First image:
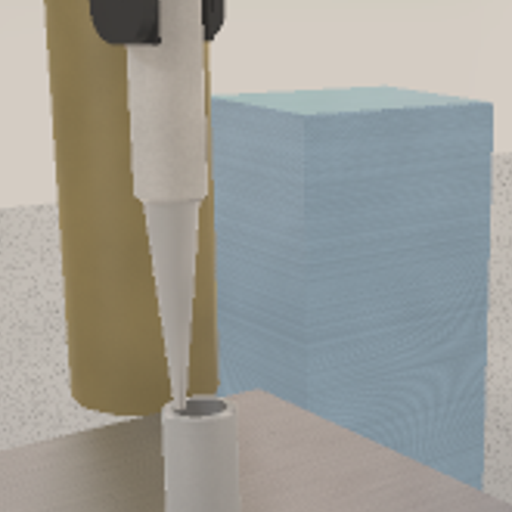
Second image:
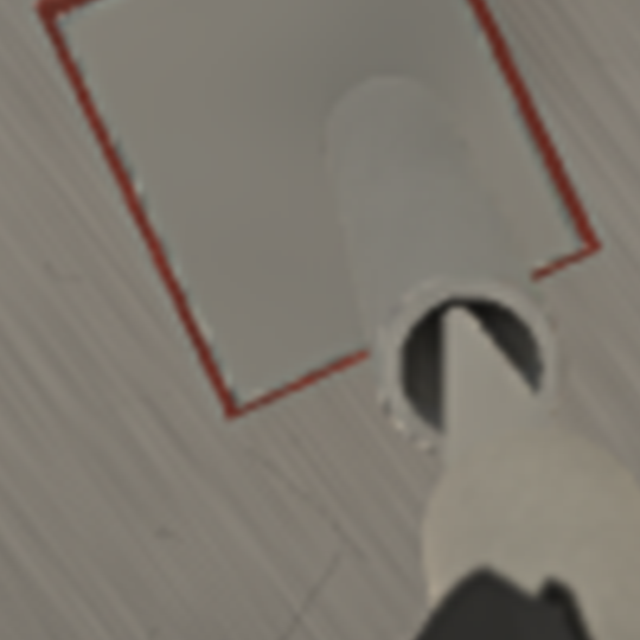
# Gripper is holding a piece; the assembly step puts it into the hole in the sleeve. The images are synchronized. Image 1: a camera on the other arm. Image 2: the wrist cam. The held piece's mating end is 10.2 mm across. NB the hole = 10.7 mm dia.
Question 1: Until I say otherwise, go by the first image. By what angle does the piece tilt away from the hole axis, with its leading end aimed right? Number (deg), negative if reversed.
0.0

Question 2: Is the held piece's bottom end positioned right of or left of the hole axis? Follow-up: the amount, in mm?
Left, 3.6 mm
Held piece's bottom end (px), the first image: (180,408)
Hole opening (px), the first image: (199,407)
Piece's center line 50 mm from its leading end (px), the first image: (169,150)
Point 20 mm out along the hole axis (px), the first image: (195,308)
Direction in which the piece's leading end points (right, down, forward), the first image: [-0.04, 0.96, 0.28]
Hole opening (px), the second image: (470,367)
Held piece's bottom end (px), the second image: (458,320)
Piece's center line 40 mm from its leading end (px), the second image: (533,530)
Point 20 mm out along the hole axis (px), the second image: (504,465)
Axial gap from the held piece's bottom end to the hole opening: 0.2 mm
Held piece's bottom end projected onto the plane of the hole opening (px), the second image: (457,320)
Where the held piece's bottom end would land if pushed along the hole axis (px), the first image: (180,409)
